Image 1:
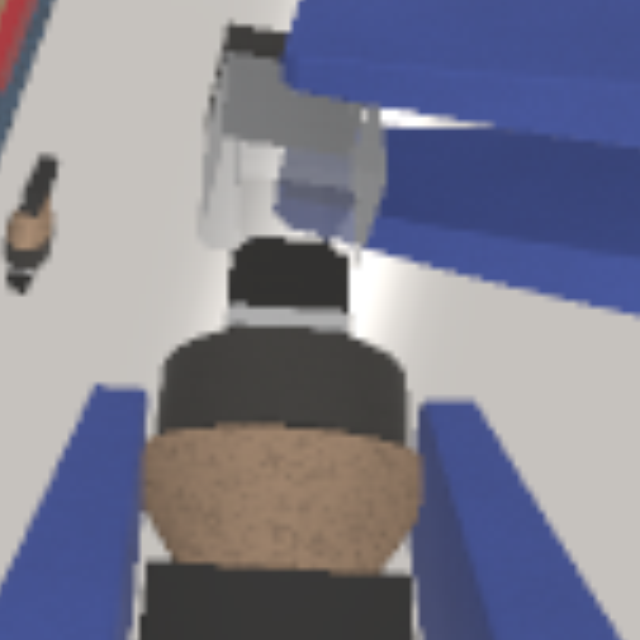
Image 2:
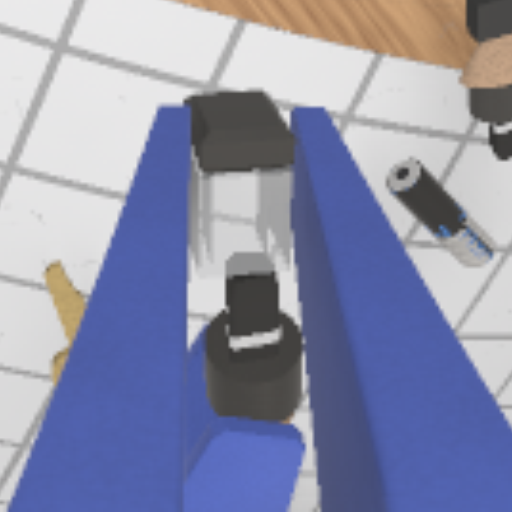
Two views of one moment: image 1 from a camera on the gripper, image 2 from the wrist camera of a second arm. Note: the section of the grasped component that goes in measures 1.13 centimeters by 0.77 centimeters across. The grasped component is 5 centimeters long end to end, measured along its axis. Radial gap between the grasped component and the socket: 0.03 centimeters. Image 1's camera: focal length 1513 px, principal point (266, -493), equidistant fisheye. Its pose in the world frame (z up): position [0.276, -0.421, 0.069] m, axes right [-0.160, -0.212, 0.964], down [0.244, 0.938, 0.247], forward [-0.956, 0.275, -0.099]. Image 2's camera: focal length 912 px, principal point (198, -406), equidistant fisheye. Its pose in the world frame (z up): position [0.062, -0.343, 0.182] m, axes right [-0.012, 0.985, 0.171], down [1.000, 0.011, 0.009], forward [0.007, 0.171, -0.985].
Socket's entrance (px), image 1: (291, 213)
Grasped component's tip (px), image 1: (288, 257)
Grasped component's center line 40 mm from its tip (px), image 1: (276, 597)
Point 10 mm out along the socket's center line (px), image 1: (292, 281)
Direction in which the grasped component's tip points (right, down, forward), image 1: [0.03, -0.30, 0.95]
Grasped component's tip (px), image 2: (251, 265)
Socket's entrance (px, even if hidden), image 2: (234, 246)
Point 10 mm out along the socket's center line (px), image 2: (232, 297)
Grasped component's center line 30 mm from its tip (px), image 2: (254, 398)
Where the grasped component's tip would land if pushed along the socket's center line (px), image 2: (252, 245)
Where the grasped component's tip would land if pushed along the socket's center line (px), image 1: (288, 232)
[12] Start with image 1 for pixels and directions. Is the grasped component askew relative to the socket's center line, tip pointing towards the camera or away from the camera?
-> Towards
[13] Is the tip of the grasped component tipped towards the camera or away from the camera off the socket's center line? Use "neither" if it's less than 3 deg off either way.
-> neither
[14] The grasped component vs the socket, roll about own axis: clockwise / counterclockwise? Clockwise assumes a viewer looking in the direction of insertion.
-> Counterclockwise
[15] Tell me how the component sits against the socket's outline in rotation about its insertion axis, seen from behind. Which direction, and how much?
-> Counterclockwise, 7 degrees
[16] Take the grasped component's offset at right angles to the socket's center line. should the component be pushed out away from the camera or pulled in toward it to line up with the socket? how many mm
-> pulled in toward the camera, 3 mm
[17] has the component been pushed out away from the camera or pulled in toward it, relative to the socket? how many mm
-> pushed out away from the camera, 3 mm
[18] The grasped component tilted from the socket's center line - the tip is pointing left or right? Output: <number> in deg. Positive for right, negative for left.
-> 2
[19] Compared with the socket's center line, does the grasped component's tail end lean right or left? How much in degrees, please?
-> Left, 2 deg
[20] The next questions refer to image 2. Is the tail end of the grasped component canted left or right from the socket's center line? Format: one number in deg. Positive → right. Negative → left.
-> 2
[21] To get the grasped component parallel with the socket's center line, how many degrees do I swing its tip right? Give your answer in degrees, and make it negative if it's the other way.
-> 2
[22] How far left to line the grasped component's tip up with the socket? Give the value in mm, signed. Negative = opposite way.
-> 3
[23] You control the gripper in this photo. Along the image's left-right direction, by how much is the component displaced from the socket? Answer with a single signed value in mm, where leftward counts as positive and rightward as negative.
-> -3 mm
